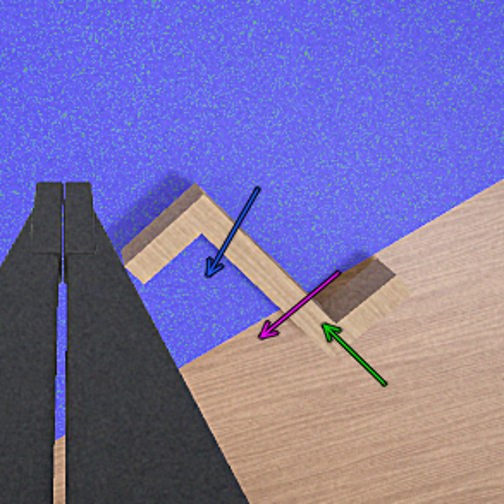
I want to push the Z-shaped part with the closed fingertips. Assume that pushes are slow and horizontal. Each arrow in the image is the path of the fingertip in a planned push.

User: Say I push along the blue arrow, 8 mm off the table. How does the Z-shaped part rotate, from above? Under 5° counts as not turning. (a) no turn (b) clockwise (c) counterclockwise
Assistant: c
